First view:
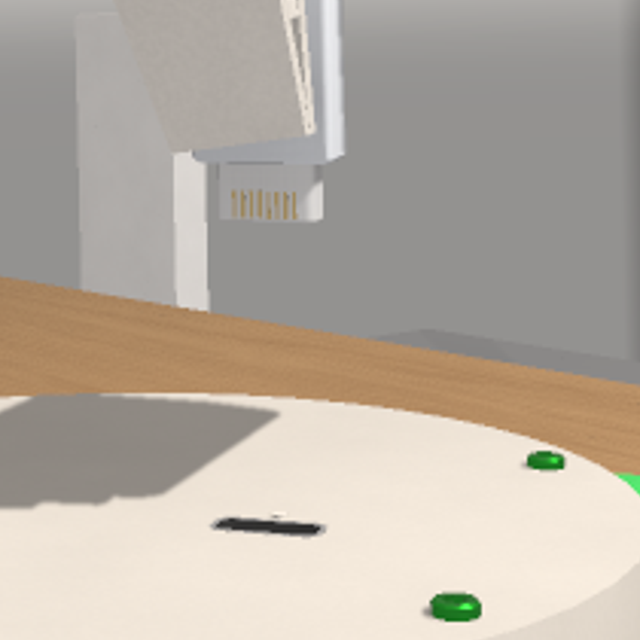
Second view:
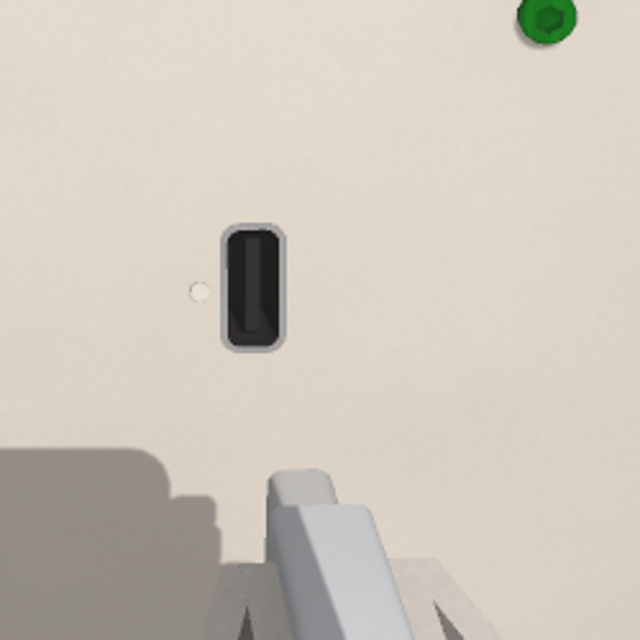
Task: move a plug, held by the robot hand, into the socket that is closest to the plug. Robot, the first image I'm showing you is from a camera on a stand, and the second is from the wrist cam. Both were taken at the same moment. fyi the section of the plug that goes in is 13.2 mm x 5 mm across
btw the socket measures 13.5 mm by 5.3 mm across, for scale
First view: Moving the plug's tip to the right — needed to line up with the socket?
No
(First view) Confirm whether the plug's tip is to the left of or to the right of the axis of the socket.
Right
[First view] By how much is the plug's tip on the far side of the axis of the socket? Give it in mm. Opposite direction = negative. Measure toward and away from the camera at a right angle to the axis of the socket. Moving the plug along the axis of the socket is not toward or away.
-0.3
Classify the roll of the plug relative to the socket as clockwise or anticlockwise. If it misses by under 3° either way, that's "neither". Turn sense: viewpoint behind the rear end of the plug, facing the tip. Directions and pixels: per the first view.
neither
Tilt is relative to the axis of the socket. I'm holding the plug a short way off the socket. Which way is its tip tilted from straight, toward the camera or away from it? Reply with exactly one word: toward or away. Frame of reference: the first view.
away
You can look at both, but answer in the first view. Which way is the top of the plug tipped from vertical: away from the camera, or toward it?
toward
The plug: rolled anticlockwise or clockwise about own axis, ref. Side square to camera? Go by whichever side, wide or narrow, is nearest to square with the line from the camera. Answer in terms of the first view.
Clockwise
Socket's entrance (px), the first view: (268, 527)
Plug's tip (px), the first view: (270, 219)
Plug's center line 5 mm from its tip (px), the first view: (269, 180)
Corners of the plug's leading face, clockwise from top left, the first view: (215, 221), (228, 215), (326, 217), (314, 223)
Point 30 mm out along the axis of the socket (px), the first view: (263, 294)
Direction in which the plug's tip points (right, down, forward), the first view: [0.03, 1.00, 0.08]
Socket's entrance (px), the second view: (253, 288)
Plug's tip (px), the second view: (296, 539)
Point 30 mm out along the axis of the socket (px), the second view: (284, 474)
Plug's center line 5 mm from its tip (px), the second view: (308, 583)
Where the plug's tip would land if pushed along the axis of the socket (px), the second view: (252, 278)
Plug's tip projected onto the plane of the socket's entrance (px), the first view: (277, 527)
